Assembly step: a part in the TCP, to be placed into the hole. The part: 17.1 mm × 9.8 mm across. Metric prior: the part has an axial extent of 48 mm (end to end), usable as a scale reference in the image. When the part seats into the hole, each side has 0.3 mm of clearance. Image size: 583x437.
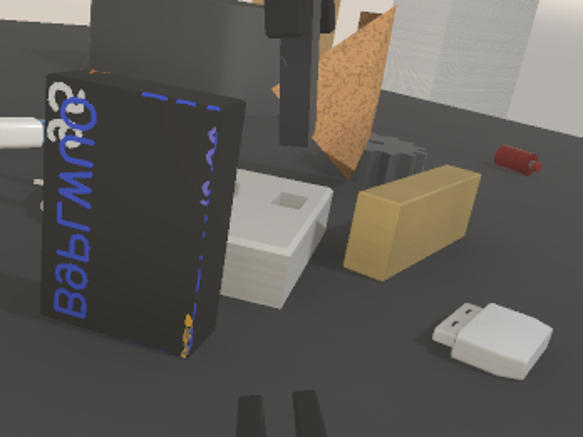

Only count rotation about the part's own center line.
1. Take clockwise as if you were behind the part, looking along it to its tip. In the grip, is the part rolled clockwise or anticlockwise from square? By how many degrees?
Anticlockwise, 15°

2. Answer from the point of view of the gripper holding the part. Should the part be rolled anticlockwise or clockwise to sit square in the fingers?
Clockwise

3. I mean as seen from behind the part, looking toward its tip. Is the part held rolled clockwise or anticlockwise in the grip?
Anticlockwise
